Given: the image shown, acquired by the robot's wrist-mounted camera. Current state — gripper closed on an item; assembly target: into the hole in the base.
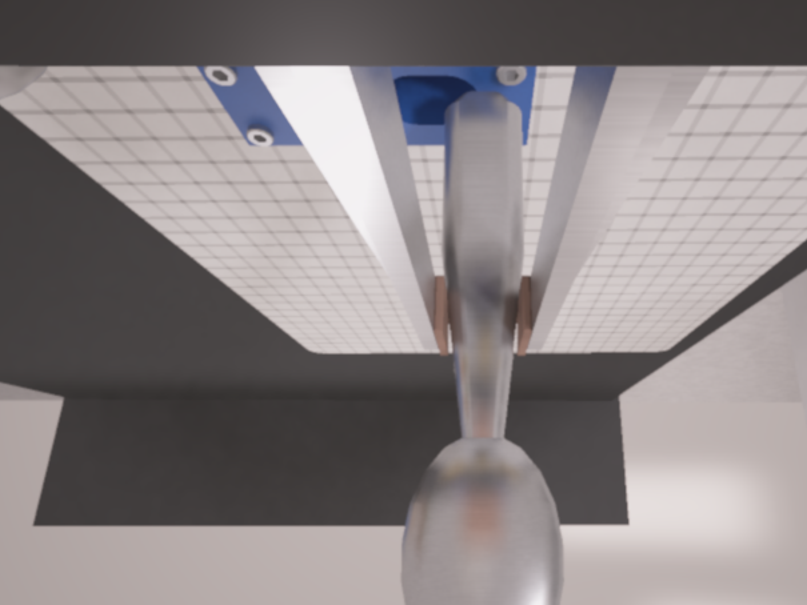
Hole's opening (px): [431, 101]
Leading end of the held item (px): [483, 101]
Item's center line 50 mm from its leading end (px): [482, 317]
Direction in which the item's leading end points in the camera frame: [0.00, -0.96, 0.27]
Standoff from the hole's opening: 3 mm
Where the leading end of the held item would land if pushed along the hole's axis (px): [483, 90]
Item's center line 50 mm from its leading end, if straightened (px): [483, 315]
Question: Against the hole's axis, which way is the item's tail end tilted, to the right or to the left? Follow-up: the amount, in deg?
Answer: 0.0°
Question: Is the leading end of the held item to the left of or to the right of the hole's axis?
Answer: Right
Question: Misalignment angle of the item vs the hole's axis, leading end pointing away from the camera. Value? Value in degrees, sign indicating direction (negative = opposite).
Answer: -1.5
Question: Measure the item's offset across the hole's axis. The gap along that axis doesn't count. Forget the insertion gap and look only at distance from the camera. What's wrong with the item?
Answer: Too close to the camera.
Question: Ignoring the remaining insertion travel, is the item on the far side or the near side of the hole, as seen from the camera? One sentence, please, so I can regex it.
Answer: It is on the near side.
